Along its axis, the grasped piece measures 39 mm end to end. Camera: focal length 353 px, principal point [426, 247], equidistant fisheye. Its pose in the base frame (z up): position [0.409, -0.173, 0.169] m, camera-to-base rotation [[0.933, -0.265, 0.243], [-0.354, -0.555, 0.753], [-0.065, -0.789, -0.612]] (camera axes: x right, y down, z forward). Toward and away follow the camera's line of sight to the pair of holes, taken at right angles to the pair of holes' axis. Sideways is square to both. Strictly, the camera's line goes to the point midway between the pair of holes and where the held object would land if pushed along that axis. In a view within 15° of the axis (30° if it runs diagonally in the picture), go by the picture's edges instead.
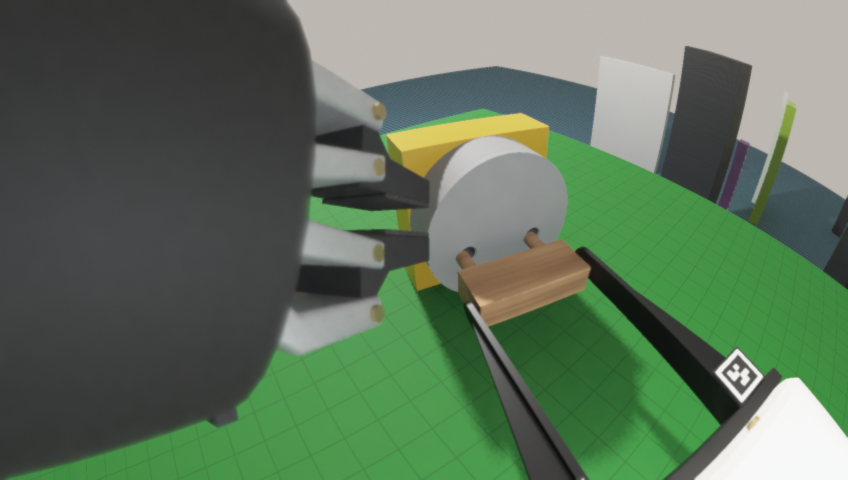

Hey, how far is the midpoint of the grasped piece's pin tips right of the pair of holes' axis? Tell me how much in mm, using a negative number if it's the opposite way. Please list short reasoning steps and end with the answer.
Leading end at [496, 246], pair of holes at [501, 244]
Gap along the axis ≈ 0.9 mm
Pushed straight in, it lands at [495, 245]
Its miss has a component of 5.2 px left
Scale that way ≈ 2.02 px/mm
Offset = 5.2 / 2.02 = 2.6 mm
Answer: -2.6
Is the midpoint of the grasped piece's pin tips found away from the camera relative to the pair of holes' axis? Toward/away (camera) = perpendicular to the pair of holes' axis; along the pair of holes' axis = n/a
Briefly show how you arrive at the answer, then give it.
Leading end at [496, 246], pair of holes at [501, 244]
Gap along the axis ≈ 0.9 mm
Pushed straight in, it lands at [495, 245]
Its miss has a component of 3.6 px toward the camera
Scale that way ≈ 1.36 px/mm
Offset = 3.6 / 1.36 = 2.6 mm
Answer: no
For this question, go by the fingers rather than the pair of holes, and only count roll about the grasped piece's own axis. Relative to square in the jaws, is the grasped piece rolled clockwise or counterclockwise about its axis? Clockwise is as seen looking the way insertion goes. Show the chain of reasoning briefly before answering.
Across its leading end, its midline runs from [455, 258] to [534, 235]
Square in the fingers, that would run from [456, 262] to [534, 230]
So it's rolled about 8° clockwise
Answer: clockwise
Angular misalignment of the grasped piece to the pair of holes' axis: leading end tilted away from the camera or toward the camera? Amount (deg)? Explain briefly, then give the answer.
If it were straight, the grasped piece would be seen about 48° from end-on
It's seen about 47° from end-on
Its tail end leans 48 - 47 = 1° toward the camera, so its leading end points away from the camera
Answer: away, 1°
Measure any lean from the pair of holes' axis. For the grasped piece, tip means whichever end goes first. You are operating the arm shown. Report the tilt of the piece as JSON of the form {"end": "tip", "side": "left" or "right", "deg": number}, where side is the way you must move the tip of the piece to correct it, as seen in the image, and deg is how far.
{"end": "tip", "side": "left", "deg": 2}
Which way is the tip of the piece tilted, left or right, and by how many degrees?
Right, 2 degrees
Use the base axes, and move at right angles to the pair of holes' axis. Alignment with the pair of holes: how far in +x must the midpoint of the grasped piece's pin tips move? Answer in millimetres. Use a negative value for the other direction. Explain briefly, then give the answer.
Move right ≈ 2.6 mm, along [0.81, 0.00, 0.58]
Move away from the camera ≈ 2.6 mm, along [0.58, 0.00, -0.81]
x: 2.6 × 0.81 + 2.6 × 0.58 = 3.6 mm
Answer: +3.6
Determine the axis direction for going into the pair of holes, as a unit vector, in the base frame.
[0.00, 1.00, 0.00]
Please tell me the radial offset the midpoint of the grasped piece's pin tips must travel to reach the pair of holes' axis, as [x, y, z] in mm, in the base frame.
[3.6, 0.0, -0.6]
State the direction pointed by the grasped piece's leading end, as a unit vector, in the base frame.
[0.04, 1.00, 0.00]
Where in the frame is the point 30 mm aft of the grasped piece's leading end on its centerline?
[528, 285]
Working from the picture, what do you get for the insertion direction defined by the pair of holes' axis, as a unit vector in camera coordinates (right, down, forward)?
[-0.35, -0.55, 0.75]
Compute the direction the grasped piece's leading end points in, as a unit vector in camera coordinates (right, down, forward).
[-0.32, -0.56, 0.76]
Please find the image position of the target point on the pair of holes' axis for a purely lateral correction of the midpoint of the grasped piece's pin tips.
[502, 245]
